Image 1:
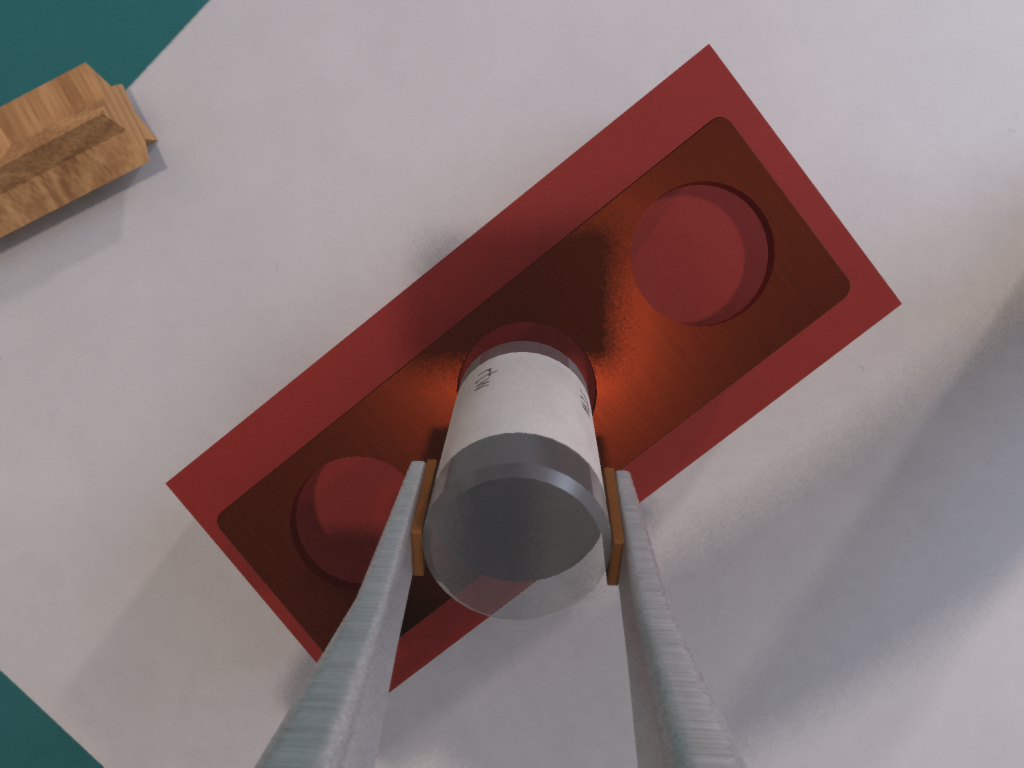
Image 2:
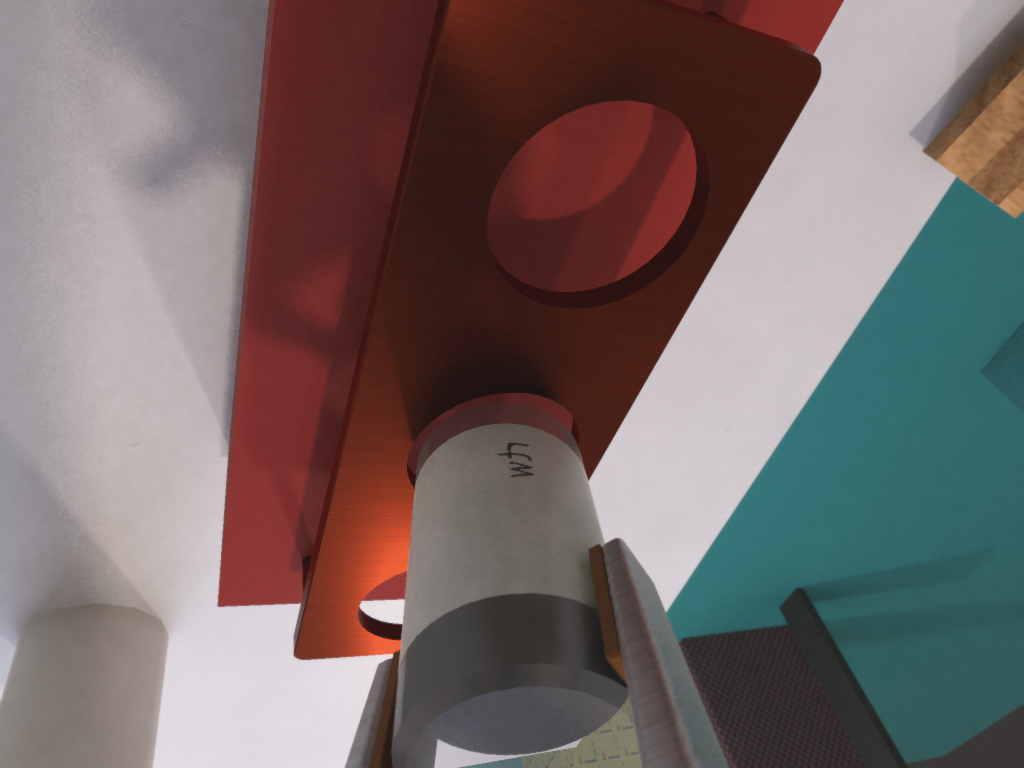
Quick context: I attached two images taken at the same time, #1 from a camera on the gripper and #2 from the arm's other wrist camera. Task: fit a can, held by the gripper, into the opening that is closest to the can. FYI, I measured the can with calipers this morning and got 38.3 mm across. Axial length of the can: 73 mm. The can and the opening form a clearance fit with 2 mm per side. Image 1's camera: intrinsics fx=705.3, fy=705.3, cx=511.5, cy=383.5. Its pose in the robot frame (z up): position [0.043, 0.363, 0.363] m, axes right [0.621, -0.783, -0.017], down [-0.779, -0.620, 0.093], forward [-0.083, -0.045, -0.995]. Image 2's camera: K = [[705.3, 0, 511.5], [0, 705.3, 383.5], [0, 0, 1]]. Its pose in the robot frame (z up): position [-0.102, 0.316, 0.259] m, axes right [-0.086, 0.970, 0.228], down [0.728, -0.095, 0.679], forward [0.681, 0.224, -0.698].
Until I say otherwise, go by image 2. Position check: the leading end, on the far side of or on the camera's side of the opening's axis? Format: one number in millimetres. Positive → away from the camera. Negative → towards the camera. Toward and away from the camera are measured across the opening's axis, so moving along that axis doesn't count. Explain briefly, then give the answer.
Leading end at (499, 468), opening at (495, 456)
Gap along the axis ≈ 5.4 mm
Pushed straight in, it lands at (494, 451)
Its miss has a component of 5.2 px towards the camera
Scale that way ≈ 2.65 px/mm
Offset = 5.2 / 2.65 = 2.0 mm
Answer: -2.0
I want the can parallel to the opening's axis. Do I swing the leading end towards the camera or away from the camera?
towards
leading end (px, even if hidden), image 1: (523, 399)
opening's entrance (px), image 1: (526, 392)
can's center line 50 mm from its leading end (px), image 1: (519, 490)
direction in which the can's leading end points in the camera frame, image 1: [0.03, -0.39, 0.92]
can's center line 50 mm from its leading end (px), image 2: (514, 639)
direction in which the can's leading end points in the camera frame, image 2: [-0.07, -0.48, 0.87]
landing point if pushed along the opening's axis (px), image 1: (523, 397)
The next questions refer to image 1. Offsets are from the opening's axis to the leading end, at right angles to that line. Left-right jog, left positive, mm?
-1.0 mm
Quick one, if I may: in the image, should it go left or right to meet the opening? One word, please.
right
